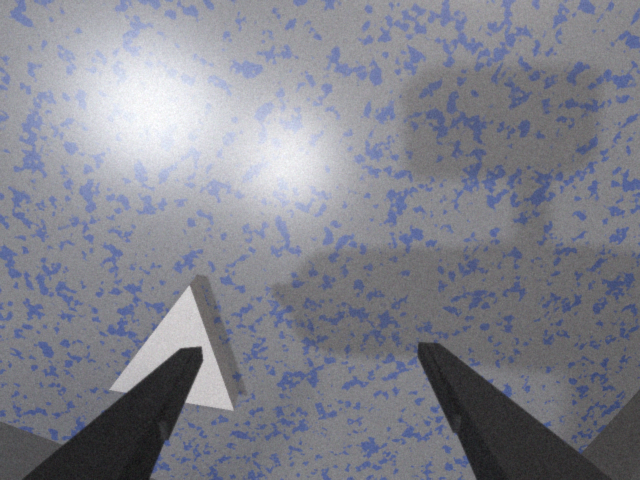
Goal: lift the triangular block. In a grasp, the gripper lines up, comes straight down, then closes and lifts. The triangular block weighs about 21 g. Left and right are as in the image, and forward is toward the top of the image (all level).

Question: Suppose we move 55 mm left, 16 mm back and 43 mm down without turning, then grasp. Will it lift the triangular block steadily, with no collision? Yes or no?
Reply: No

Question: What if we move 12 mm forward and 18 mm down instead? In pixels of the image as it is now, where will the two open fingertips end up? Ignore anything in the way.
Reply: (213, 296) and (406, 292)

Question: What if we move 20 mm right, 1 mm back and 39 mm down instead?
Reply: (274, 302) and (439, 299)

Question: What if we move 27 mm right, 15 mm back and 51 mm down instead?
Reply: (292, 318) and (443, 315)
